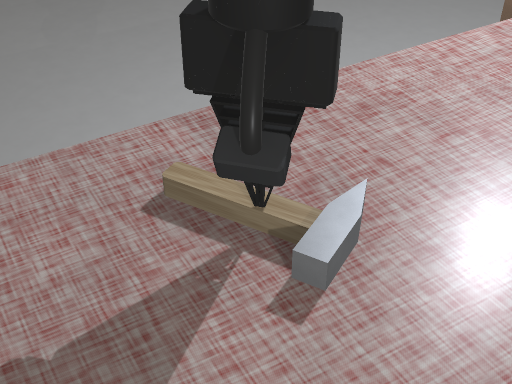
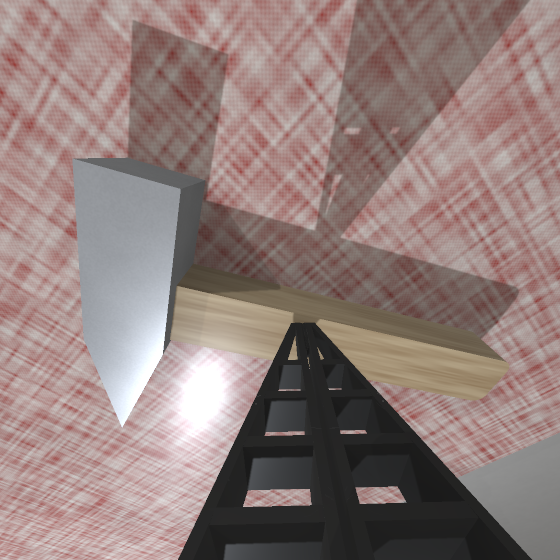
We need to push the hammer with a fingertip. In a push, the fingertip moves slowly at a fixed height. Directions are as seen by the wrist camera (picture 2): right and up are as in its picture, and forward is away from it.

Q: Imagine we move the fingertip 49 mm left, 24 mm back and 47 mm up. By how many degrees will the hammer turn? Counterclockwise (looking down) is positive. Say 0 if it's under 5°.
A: 17

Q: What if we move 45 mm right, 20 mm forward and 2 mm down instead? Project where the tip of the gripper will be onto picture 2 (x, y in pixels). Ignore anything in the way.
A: (394, 324)
